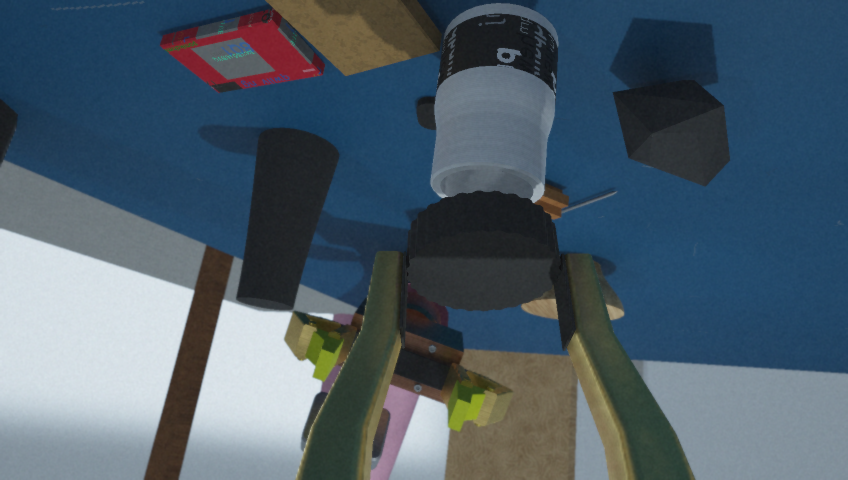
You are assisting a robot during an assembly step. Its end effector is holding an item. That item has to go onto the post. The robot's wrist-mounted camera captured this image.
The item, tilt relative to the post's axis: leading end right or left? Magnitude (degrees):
Left, 7 deg

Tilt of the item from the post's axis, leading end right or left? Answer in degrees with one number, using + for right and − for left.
-7

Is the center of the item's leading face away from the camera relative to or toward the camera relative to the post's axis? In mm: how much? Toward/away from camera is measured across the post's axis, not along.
Toward, 8.2 mm

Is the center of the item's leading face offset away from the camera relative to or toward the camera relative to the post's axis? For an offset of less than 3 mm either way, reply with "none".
Toward

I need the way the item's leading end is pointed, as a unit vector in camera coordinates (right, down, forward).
[0.03, -0.81, 0.58]

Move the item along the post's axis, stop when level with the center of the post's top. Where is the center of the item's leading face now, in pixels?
(486, 178)

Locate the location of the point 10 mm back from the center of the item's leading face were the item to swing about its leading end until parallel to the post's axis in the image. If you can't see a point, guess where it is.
(477, 272)

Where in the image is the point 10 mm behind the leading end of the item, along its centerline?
(482, 268)

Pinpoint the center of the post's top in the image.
(486, 190)

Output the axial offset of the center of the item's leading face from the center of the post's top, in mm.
18.3 mm

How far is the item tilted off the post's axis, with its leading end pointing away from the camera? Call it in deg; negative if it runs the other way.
16

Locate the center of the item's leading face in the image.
(481, 238)
